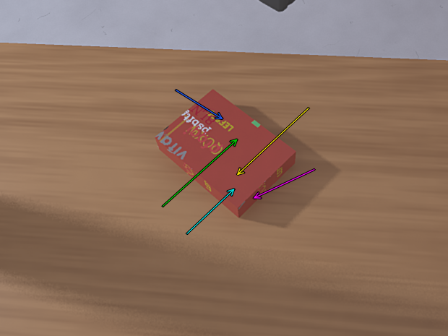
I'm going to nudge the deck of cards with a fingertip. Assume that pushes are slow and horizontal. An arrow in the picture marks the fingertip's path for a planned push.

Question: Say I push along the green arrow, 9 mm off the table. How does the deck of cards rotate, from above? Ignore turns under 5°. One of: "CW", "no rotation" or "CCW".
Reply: no rotation
